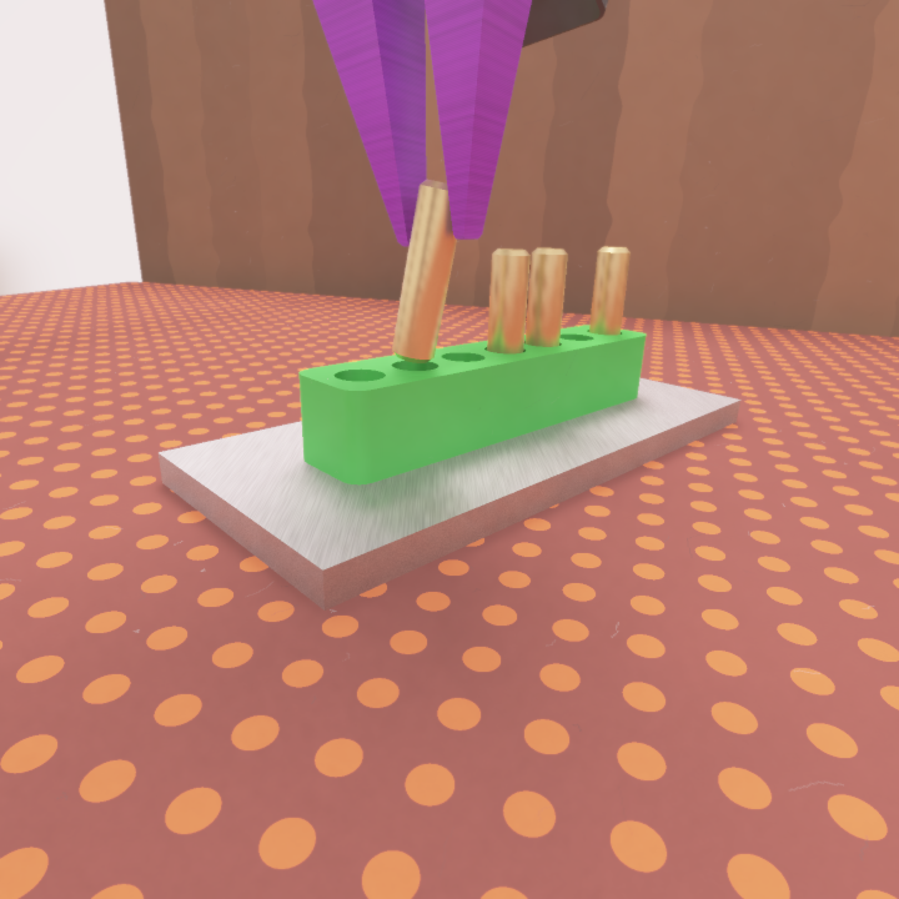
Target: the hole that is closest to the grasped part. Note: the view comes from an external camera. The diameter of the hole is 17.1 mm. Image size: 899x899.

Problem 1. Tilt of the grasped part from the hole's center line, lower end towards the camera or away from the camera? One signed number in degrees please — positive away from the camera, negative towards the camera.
2
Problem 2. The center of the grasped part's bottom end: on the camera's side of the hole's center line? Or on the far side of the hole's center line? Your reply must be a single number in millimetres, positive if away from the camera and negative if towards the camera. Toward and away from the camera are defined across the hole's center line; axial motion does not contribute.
-6.3
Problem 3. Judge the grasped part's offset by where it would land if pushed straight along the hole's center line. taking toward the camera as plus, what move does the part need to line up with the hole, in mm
-6.3 mm
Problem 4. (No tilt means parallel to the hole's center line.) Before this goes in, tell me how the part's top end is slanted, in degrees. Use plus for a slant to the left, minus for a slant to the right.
-9°
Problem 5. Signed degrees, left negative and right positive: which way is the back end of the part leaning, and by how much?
+9°
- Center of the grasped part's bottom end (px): [412, 358]
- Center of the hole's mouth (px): [415, 365]
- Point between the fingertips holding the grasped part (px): [439, 242]
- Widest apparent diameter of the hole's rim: 47 px
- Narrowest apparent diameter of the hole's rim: 11 px
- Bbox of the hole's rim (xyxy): [391, 360, 438, 370]
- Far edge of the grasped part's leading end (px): [412, 354]
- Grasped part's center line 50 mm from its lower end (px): [439, 207]
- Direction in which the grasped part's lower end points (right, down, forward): [-0.20, 0.91, 0.37]
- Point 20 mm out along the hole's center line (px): [415, 308]
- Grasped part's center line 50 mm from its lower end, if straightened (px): [413, 204]
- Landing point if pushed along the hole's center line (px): [412, 369]
